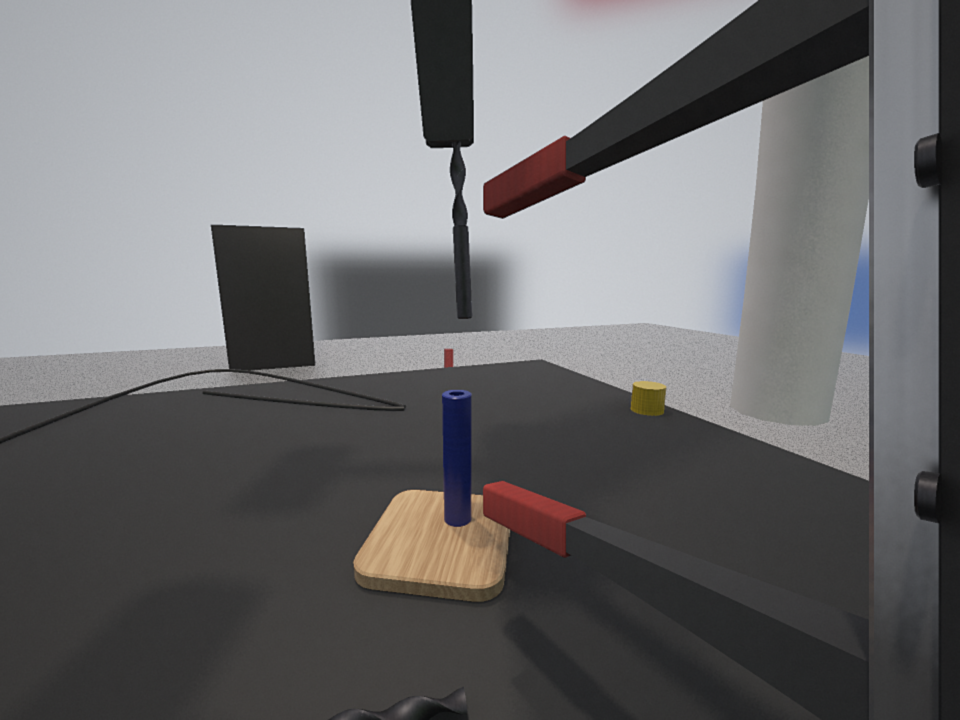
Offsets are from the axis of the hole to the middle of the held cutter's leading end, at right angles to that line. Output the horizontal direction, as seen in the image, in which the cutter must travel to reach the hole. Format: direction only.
left
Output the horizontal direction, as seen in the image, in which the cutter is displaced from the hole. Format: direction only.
right
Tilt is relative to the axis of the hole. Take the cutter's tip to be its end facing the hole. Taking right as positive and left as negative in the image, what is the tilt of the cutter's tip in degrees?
2°
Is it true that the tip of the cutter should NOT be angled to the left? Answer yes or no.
no
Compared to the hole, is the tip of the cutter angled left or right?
Right.
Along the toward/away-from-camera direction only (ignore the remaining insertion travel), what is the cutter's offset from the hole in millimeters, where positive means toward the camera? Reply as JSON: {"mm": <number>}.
{"mm": -3}
